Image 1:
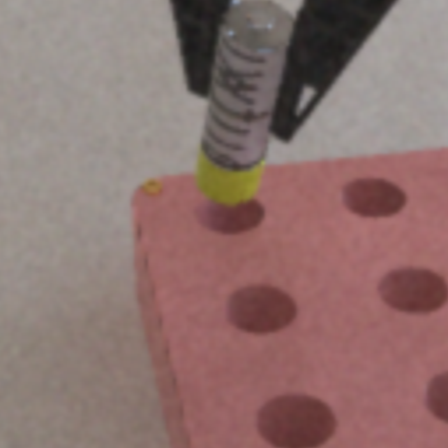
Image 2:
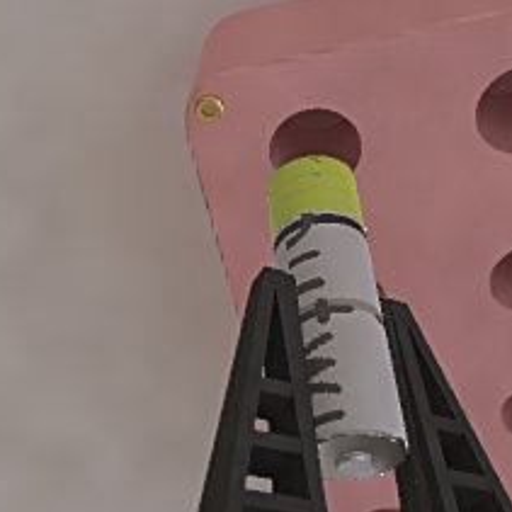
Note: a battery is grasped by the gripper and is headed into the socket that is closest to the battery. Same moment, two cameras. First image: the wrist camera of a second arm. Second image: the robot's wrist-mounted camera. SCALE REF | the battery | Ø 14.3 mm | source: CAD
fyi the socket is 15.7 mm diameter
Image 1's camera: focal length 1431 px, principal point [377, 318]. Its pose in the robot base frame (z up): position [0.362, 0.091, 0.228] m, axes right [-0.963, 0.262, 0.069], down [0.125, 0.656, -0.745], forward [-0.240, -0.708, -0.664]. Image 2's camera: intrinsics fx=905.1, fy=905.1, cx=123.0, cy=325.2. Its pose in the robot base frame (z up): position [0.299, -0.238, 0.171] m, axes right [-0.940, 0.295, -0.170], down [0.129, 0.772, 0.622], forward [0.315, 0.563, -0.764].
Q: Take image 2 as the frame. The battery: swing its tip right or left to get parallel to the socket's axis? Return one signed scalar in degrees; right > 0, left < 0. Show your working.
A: Tip at [310, 186]
50 mm back along its center line: [353, 458]
If it were straight, that would be at [304, 392]
The difference has a component of 52.0 px right
At about 8.06 px/mm, that's 52.0 / 8.06 = 6.5 mm
Its back end leans asin(6.5 / 50) = 7° that way, so its tip points left
So: 7
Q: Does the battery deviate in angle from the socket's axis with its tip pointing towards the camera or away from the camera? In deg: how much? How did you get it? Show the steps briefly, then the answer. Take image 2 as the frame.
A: Tip at [310, 186]
50 mm back along its center line: [353, 458]
If it were straight, that would be at [304, 392]
The difference has a component of 76.5 px away from the camera
At about 5.61 px/mm, that's 76.5 / 5.61 = 13.6 mm
Its back end leans asin(13.6 / 50) = 16° that way, so its tip points towards the camera
So: towards, 16°
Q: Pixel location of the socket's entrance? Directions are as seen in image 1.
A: [229, 212]
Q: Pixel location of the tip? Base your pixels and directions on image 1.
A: [226, 179]
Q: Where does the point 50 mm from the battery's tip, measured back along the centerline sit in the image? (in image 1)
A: [259, 23]
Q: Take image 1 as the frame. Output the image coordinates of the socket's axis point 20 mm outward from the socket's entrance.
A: [230, 140]
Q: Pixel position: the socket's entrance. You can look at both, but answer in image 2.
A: [315, 150]
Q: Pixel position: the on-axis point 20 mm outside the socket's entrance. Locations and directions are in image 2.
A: [313, 211]
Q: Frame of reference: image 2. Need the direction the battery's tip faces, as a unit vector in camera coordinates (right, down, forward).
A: [0.01, -0.81, 0.59]
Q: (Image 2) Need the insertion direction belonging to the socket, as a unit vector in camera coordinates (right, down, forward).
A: [0.17, -0.62, 0.76]
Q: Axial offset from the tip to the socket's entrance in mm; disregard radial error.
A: 10.2 mm
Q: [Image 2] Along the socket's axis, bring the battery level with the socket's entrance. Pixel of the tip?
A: [310, 156]
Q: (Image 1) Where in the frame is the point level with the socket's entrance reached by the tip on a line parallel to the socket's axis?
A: [226, 215]
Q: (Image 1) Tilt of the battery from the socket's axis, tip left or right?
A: left
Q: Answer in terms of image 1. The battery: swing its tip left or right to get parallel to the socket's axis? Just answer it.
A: right
